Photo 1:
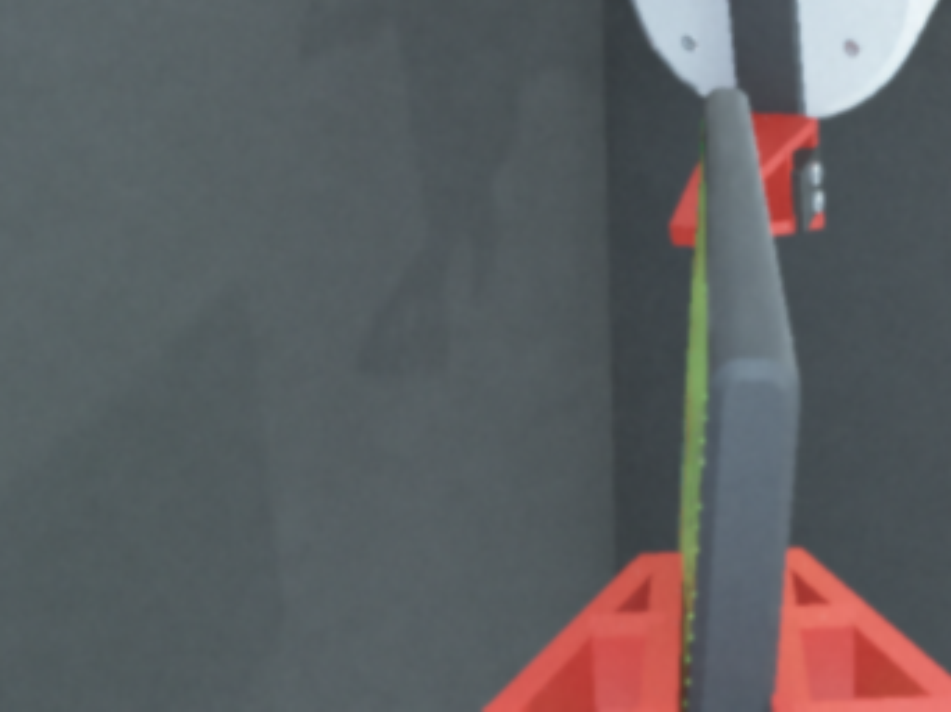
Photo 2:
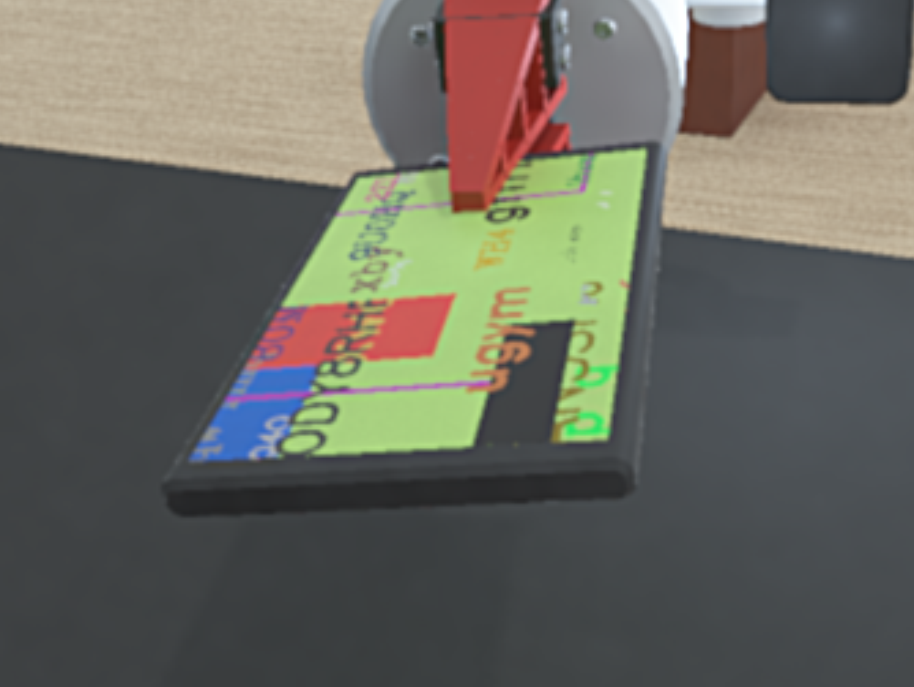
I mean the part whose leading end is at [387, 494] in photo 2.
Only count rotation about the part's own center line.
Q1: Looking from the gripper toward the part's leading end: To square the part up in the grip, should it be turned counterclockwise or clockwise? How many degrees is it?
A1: Counterclockwise, 5 degrees
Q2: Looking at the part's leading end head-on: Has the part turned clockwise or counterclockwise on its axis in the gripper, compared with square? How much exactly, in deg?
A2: Counterclockwise, 5 degrees
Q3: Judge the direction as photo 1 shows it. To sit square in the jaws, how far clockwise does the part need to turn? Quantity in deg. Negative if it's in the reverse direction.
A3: -5
